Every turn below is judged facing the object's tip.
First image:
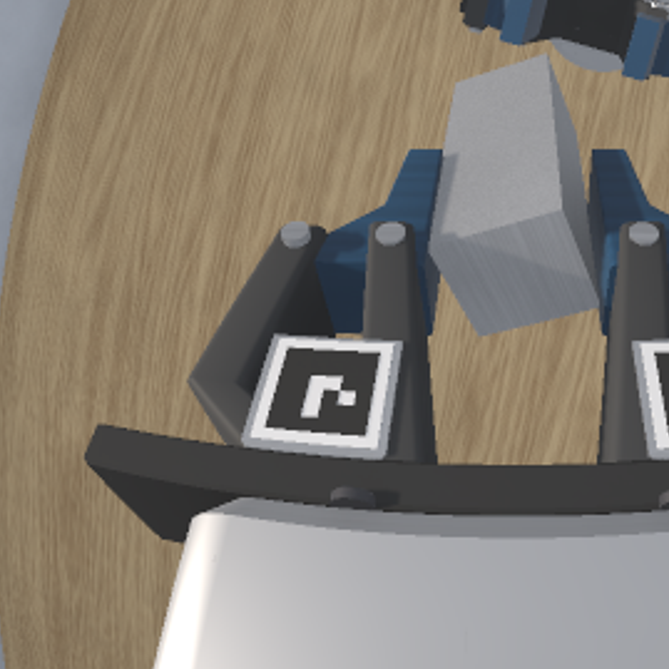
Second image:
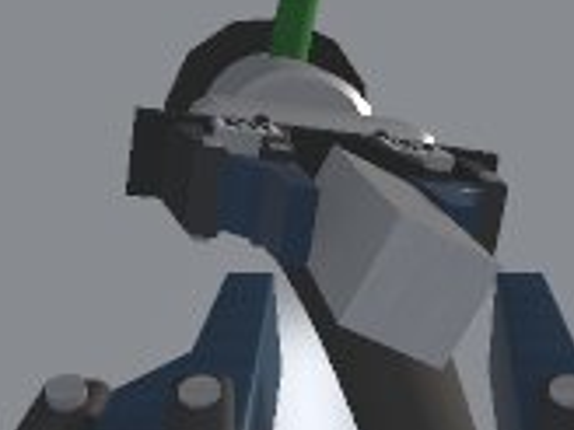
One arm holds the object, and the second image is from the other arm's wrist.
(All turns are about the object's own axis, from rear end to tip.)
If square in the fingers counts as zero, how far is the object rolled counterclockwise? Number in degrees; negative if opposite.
-19.8
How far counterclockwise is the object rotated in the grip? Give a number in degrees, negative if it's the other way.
-19.8
